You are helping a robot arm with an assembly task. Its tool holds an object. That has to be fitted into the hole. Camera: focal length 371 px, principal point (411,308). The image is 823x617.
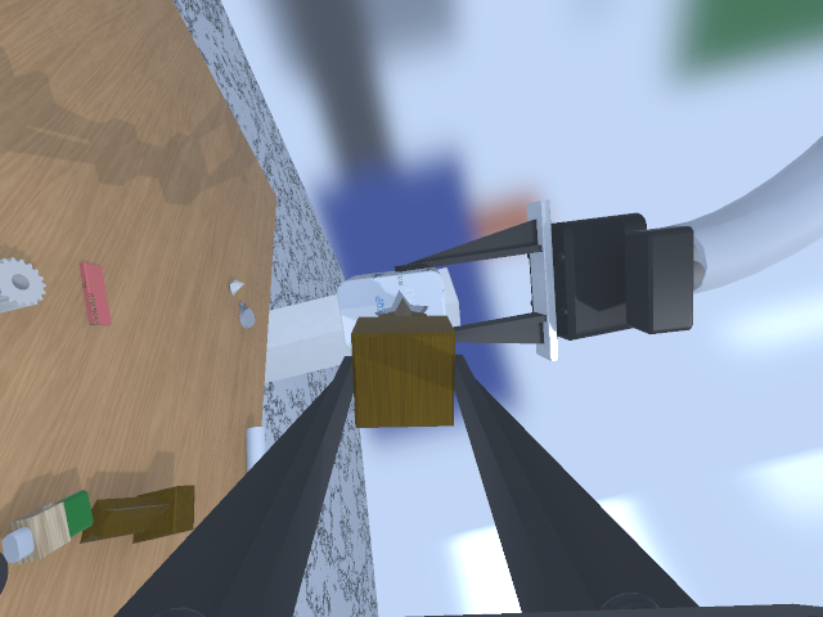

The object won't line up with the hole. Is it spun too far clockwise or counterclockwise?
It's spun 7° too far clockwise.
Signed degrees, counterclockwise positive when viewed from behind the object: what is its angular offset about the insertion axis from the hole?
-7
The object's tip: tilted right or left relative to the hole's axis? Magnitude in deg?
left, 3°
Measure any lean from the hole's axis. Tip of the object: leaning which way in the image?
Left
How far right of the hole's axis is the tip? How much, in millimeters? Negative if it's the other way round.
+0.8
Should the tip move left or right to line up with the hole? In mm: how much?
left, 0.8 mm
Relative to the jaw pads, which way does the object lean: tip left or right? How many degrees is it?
0°
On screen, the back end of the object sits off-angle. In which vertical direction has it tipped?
Down
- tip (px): (403,321)
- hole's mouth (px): (402,318)
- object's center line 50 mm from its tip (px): (403,355)
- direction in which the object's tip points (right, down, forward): [-0.03, -0.22, 0.97]
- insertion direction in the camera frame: [0.03, -0.18, 0.98]
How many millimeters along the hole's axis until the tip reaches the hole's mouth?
Can't tell exactly when looking along the axis: about 6 to 28 mm. A look from the side would settle it.
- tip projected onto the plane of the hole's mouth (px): (404,317)
